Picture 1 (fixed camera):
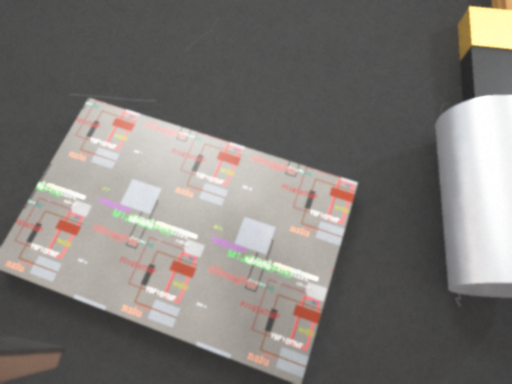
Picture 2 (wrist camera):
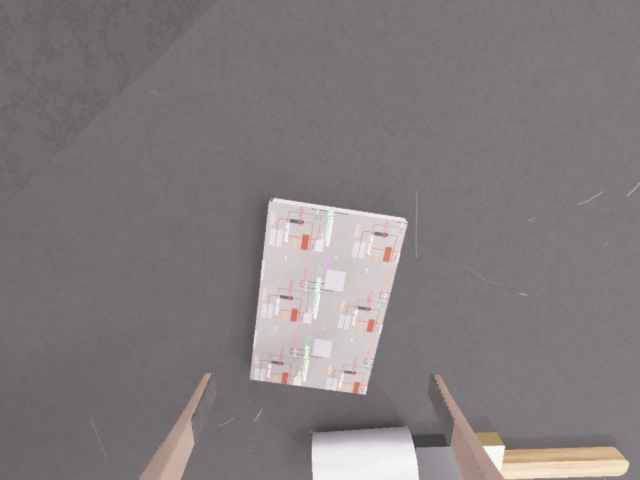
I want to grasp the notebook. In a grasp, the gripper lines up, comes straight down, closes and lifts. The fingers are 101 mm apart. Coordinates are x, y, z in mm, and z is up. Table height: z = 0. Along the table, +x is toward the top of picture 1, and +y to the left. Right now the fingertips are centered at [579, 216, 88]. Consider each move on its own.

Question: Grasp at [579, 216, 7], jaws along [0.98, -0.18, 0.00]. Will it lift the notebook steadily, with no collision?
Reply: Yes

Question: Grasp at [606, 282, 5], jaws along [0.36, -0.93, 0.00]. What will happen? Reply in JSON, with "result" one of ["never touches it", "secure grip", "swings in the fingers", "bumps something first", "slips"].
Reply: {"result": "bumps something first"}

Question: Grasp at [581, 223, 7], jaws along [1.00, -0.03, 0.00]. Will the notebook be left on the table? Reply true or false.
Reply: false

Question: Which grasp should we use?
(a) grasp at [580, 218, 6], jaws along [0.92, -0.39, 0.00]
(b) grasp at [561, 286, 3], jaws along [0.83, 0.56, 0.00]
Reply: (a)

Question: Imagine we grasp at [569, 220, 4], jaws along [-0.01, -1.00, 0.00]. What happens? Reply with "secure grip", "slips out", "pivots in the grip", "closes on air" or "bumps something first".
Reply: bumps something first
